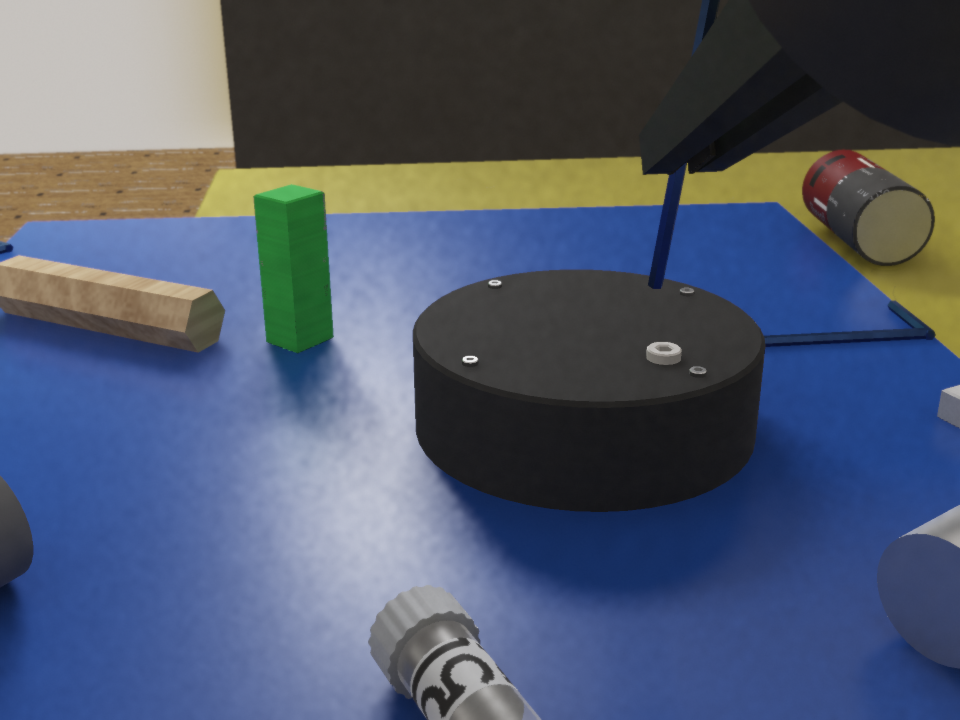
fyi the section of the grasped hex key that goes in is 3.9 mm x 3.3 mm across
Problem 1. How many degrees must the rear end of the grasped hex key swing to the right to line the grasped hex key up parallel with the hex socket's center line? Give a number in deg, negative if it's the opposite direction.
-6

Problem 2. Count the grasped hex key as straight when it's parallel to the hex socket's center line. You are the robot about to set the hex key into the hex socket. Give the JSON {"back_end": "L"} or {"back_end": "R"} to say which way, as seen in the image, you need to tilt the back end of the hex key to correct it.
{"back_end": "L"}
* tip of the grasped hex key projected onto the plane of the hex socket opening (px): [650, 354]

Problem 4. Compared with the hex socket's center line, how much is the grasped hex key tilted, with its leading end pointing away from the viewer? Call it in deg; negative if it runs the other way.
13

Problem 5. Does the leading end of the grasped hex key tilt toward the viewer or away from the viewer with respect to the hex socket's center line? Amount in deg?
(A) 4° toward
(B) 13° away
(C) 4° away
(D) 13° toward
B

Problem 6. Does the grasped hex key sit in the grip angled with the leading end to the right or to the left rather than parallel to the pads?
left

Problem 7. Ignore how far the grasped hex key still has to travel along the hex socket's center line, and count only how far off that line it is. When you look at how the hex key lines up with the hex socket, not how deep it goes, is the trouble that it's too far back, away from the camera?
No
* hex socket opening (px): [664, 347]
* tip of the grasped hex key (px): [655, 285]

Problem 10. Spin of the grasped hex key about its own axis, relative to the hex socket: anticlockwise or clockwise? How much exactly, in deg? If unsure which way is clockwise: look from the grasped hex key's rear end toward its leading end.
Hard to tell from this view: probably between 4° anticlockwise and 34° anticlockwise. I'd look again from closer, or from another side.
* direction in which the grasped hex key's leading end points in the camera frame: [-0.06, 0.79, 0.61]
